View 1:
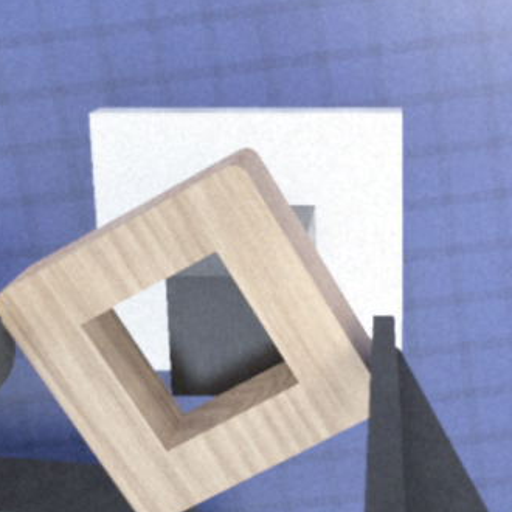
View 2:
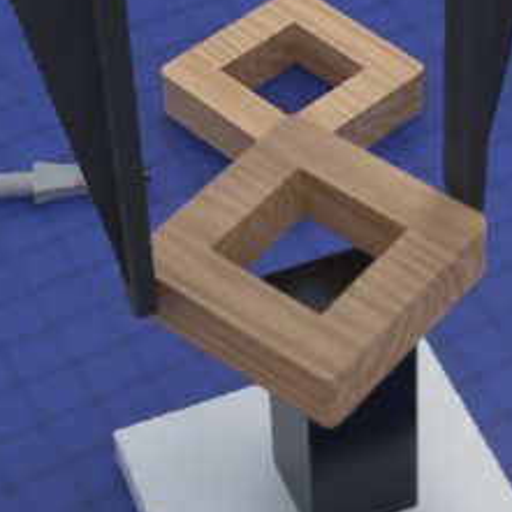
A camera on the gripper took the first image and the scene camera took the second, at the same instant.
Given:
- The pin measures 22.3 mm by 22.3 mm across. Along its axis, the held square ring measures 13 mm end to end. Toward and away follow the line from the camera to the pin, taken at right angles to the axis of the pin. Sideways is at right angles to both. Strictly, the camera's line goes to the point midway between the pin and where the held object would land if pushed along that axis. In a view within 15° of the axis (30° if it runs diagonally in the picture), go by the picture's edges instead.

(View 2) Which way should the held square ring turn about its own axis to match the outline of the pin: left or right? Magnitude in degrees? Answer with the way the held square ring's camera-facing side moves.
29° left

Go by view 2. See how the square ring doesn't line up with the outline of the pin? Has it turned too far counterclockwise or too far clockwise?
counterclockwise

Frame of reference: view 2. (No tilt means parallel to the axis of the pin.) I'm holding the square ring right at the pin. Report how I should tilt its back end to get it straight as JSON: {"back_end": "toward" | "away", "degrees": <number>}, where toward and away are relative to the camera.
{"back_end": "away", "degrees": 3}

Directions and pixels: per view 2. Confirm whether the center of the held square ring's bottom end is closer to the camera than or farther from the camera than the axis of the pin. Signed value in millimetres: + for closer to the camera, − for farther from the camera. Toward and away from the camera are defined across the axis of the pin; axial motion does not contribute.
-1.7

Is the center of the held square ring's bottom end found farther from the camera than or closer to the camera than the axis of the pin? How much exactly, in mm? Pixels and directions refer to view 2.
1.7 mm farther

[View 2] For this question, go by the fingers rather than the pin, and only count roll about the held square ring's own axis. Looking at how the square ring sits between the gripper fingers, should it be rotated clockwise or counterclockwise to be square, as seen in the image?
Clockwise

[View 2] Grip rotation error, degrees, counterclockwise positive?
+29°
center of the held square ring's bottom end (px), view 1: [206, 322]
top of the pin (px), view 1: [231, 336]
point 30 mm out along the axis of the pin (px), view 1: [201, 409]
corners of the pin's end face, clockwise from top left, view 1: [165, 275], [294, 275], [296, 396], [171, 396]
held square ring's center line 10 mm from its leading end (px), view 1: [195, 345]
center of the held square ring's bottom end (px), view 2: [312, 287]
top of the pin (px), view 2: [339, 299]
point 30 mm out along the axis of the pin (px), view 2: [335, 181]
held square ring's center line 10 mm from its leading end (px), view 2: [310, 251]
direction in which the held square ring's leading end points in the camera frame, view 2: [-0.01, 0.73, 0.68]
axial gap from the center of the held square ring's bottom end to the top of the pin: 1.6 mm
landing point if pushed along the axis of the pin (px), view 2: [312, 293]
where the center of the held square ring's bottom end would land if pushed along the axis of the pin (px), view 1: [208, 319]
